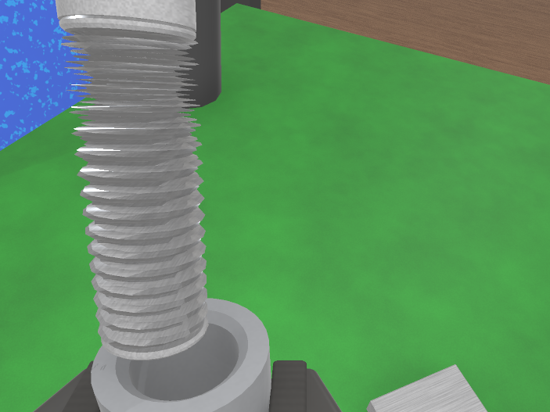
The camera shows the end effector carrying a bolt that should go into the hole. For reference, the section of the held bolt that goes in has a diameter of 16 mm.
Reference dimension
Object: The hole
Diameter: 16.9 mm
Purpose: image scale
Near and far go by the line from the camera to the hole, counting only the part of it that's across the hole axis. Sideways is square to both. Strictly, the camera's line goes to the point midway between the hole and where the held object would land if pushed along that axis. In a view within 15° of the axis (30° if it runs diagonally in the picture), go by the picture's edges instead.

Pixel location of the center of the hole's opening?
(184, 349)
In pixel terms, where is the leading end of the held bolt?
(156, 332)
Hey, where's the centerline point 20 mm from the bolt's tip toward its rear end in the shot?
(146, 207)
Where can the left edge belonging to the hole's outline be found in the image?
(126, 365)
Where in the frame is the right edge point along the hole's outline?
(236, 335)
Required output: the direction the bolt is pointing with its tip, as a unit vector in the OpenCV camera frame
[-0.04, 0.95, 0.32]
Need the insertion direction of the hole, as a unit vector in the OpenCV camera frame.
[0.00, 0.88, 0.48]
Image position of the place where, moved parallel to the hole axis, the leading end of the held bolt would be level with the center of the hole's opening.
(159, 346)
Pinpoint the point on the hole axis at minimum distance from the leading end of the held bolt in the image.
(181, 335)
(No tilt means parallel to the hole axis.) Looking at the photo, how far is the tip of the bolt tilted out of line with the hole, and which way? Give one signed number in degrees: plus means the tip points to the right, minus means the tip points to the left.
-6°
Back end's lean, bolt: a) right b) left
a
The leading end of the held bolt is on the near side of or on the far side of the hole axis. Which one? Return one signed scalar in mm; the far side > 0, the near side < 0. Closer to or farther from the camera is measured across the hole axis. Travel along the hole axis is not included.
2
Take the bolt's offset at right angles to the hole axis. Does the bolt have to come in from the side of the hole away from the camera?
Yes
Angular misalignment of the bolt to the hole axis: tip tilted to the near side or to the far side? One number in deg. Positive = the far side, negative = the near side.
-8
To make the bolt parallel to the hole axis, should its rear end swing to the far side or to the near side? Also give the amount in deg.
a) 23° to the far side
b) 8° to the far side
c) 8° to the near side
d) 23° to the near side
c
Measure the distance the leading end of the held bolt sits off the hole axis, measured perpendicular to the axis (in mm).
4
